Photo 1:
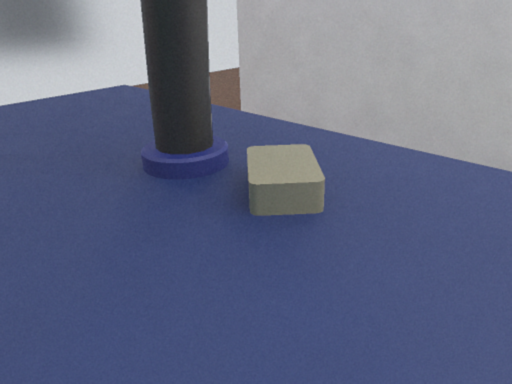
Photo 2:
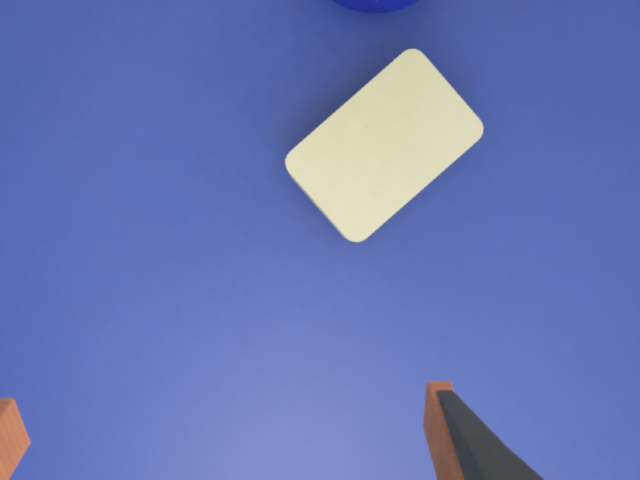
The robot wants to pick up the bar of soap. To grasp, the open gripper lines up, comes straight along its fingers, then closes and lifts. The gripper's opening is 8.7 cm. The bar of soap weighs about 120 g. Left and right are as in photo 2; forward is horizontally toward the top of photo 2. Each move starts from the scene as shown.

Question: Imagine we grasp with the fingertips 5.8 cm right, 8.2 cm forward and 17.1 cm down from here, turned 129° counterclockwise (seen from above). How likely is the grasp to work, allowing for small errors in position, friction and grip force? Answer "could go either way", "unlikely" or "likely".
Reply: likely

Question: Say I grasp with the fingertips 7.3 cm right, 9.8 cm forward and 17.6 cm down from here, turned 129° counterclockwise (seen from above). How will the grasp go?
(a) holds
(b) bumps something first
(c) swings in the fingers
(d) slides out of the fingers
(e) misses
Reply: a

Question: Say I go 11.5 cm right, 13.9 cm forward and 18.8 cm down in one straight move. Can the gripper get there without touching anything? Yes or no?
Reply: No
